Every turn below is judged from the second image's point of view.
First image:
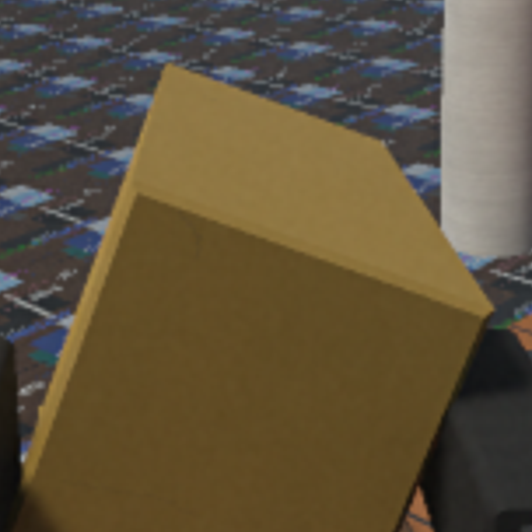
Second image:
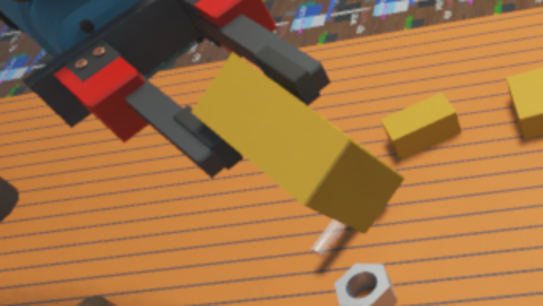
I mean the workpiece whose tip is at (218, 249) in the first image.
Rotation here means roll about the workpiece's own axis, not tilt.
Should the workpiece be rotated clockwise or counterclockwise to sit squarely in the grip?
Clockwise
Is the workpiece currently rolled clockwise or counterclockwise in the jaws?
Counterclockwise
